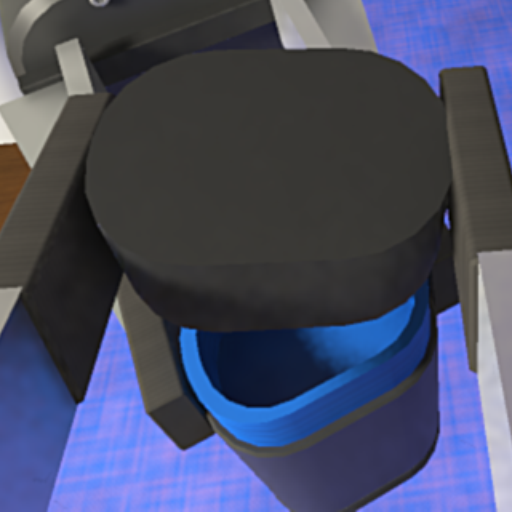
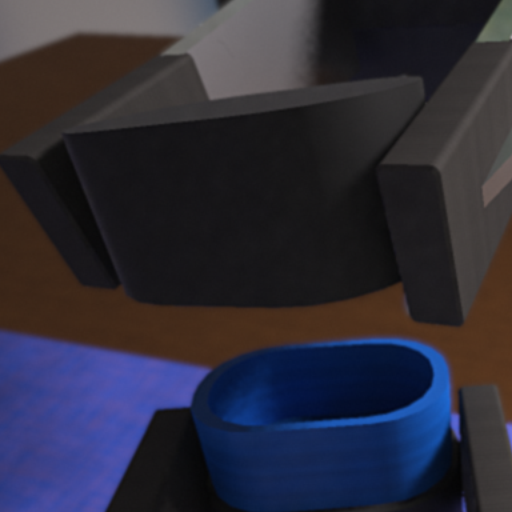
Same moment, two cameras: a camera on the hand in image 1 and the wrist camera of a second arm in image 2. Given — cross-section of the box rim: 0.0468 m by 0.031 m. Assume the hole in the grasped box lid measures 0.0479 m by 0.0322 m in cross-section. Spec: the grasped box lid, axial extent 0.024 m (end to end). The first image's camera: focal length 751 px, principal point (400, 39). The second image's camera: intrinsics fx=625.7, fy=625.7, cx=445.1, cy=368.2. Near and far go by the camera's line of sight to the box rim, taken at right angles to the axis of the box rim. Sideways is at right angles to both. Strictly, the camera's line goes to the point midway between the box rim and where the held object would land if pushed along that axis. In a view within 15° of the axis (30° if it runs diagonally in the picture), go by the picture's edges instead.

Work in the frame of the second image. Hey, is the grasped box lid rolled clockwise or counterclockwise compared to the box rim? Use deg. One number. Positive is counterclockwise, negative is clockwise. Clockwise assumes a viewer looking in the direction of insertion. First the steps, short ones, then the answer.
Across its leading end, its midline runs from (160, 263) to (434, 261)
Matched to the box rim, that would run from (126, 285) to (444, 238)
So it's rolled about 23° clockwise
Answer: -23
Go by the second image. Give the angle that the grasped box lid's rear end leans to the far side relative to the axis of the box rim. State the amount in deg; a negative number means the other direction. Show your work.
Leading end at (285, 262)
20 mm back along its center line: (250, 130)
If it were straight, that would be at (261, 129)
The difference has a component of 0.9 px to the far side
At about 1.04 px/mm, that's 0.9 / 1.04 = 0.9 mm
Its rear end leans asin(0.9 / 20) = 3° that way, so its leading end points to the near side
Answer: 3
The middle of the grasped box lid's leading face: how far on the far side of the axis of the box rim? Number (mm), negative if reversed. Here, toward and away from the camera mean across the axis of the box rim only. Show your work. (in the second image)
The second image: leading end at (285, 262), box rim at (323, 379)
The first image: leading end at (285, 222), box rim at (306, 308)
Let g be the gap along the axis, d the offset away from the second image's camera, and s the offset to the right in the second image
s ≈ -2.9 mm
In the second image it looks 19.4 mm out along the axis: 0.87 g + 0.49 d + 0.01 s = 19.4
In the first image it looks 13.9 mm out along the axis: 0.38 g - 0.9 d - 0.22 s = 13.9
Solving: g = 24.7 mm, d = -4.3 mm
Answer: -4.3
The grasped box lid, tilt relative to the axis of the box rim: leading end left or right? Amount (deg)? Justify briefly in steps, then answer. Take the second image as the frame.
Leading end at (285, 262)
20 mm back along its center line: (250, 130)
If it were straight, that would be at (261, 129)
The difference has a component of 11.1 px left
At about 7.17 px/mm, that's 11.1 / 7.17 = 1.5 mm
Its rear end leans asin(1.5 / 20) = 4° that way, so its leading end points right
Answer: right, 4 degrees
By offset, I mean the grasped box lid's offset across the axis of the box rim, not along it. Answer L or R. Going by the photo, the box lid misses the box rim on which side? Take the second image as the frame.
L
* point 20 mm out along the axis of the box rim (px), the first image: (289, 264)
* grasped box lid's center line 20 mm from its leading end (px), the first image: (276, 158)
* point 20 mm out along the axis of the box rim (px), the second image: (306, 278)
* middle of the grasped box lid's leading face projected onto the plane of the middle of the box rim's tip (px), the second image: (309, 394)
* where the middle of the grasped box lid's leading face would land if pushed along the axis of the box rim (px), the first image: (306, 281)
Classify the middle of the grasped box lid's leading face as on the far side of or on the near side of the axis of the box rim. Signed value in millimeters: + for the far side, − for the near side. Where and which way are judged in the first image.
4.9
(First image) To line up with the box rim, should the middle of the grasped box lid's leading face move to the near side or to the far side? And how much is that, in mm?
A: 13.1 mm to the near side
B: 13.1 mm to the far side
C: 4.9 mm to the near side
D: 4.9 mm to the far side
C
